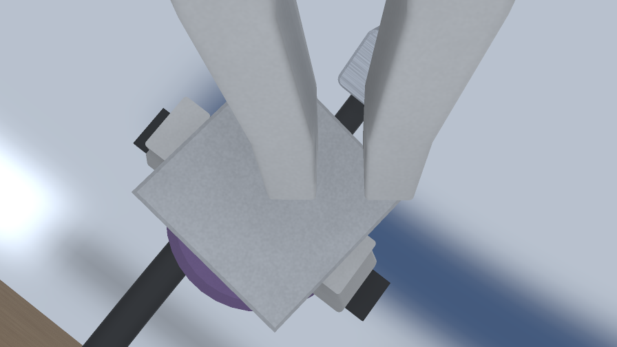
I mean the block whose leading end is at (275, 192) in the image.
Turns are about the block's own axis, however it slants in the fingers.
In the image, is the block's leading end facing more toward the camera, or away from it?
Toward
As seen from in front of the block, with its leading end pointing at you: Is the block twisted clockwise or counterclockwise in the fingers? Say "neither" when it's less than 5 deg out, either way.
Clockwise
